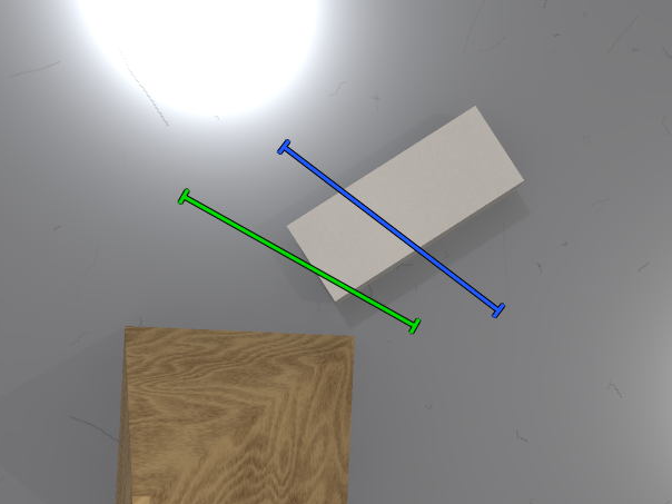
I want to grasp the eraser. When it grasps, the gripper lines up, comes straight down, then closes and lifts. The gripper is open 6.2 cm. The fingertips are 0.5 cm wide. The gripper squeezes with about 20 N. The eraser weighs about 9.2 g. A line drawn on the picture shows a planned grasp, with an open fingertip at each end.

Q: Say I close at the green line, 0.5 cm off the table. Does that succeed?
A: No
